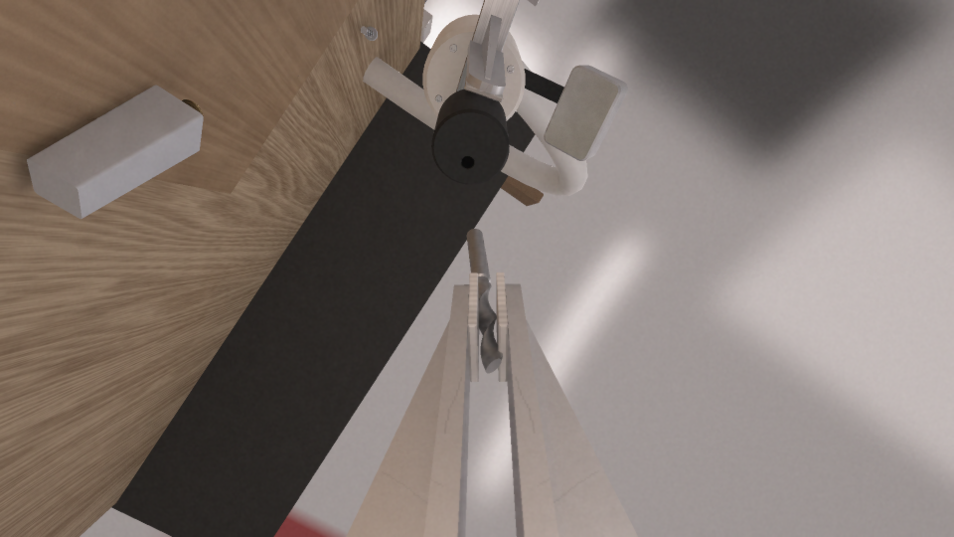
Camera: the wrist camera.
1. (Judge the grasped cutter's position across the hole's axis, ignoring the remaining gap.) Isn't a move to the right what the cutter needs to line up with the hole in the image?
No
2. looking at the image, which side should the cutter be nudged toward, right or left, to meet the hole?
left
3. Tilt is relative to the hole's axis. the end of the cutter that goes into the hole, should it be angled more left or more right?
right
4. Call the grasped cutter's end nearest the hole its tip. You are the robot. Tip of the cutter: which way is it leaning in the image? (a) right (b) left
b
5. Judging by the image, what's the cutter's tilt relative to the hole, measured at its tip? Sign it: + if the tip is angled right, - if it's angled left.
-5°
